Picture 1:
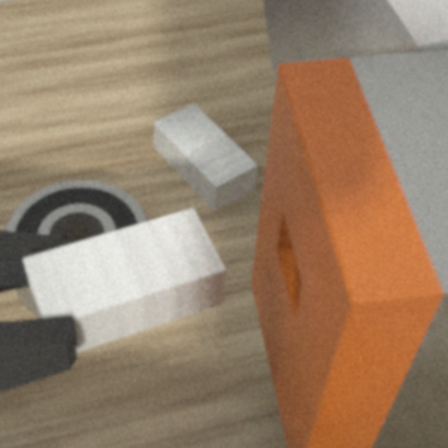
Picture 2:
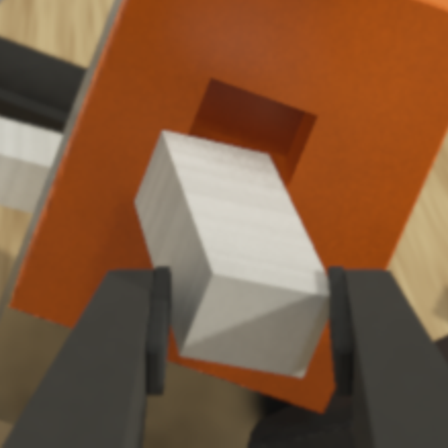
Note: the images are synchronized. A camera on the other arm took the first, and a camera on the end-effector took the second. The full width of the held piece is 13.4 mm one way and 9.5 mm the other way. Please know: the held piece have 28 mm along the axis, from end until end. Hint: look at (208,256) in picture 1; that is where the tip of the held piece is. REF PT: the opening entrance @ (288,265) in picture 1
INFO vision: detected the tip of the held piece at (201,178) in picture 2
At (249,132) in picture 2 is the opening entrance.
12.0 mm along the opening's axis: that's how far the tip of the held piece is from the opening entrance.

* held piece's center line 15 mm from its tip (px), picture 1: (120,283)
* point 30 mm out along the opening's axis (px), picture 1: (98,285)
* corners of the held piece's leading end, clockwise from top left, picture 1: (193,207), (225,269), (223,304), (192,243)
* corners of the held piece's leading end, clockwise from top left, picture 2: (162,130), (268,154), (240,224), (134,201)
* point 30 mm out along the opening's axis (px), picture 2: (249,254)
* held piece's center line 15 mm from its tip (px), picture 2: (229,250)
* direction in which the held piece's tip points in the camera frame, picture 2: [-0.23, -0.30, 0.93]
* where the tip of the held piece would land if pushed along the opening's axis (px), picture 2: (204,134)
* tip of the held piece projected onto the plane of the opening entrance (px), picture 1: (280,248)
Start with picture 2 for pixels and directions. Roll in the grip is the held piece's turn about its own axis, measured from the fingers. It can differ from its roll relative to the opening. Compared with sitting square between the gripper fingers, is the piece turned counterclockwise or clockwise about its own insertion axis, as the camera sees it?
Clockwise
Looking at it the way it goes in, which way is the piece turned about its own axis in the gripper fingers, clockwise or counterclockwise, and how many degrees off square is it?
21° clockwise
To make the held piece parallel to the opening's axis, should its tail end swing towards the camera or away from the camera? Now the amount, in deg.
towards, 4 degrees
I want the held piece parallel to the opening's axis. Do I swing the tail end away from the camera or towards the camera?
towards
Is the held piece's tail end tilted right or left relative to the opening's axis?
right
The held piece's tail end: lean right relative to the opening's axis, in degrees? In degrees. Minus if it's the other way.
+13
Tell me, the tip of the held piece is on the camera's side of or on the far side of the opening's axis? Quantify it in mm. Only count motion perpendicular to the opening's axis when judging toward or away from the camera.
far side, 0.4 mm
